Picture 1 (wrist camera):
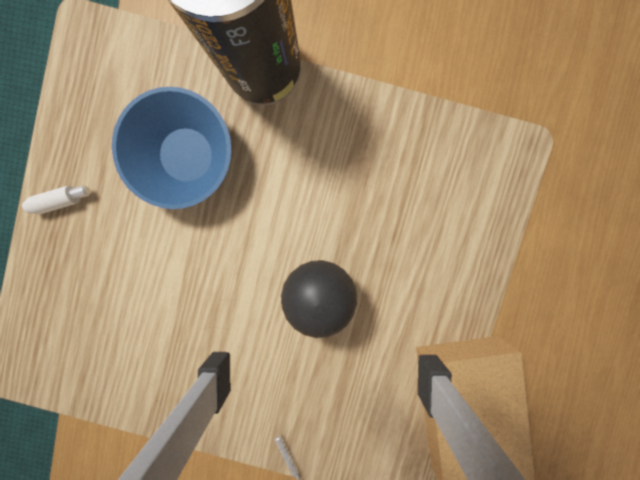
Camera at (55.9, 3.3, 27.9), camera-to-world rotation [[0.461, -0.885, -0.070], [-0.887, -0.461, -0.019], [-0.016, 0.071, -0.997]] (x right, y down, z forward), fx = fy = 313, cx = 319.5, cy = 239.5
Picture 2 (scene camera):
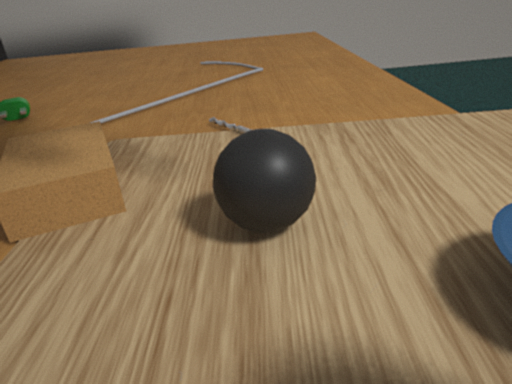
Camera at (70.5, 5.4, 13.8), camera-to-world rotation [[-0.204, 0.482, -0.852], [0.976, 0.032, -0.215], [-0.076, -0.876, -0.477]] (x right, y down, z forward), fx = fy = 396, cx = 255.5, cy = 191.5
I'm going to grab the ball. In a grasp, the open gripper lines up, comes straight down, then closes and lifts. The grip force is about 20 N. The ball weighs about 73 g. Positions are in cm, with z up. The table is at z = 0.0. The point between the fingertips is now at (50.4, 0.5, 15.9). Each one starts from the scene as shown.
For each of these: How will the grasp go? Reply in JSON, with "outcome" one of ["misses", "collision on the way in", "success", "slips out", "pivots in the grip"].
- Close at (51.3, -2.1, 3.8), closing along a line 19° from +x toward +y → {"outcome": "slips out"}
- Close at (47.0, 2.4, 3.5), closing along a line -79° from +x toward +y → {"outcome": "collision on the way in"}
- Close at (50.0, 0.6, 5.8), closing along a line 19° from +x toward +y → {"outcome": "slips out"}
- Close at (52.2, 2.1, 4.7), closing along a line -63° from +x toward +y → {"outcome": "slips out"}
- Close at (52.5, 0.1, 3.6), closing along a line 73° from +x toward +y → {"outcome": "slips out"}
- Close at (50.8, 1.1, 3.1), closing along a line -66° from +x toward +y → {"outcome": "success"}
